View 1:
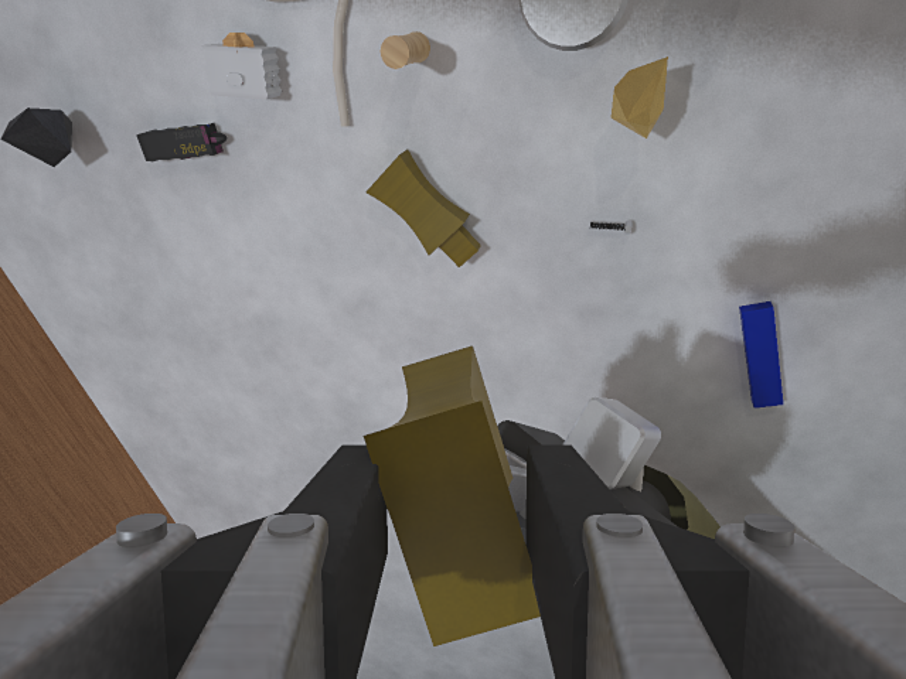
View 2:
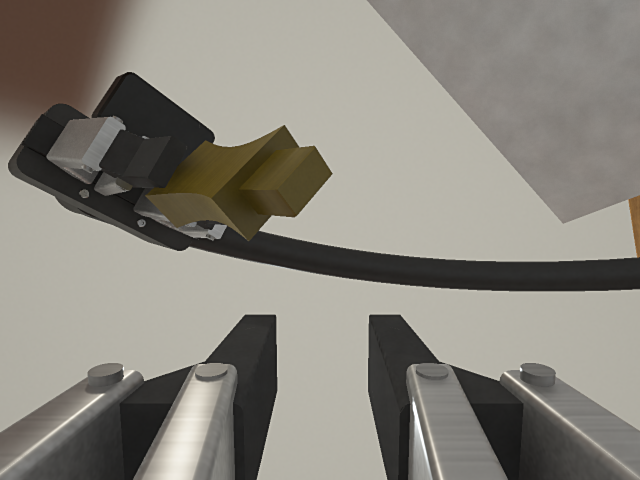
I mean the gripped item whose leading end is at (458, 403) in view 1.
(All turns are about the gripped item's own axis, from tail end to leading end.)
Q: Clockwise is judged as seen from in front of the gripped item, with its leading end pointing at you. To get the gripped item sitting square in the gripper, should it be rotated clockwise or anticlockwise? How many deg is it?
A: 17° anticlockwise
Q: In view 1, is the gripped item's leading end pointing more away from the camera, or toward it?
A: Away
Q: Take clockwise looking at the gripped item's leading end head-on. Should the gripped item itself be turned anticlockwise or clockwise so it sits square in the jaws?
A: Anticlockwise
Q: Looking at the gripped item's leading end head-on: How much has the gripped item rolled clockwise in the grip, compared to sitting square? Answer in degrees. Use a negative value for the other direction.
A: 17
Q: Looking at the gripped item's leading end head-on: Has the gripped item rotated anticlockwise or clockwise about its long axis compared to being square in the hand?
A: Clockwise
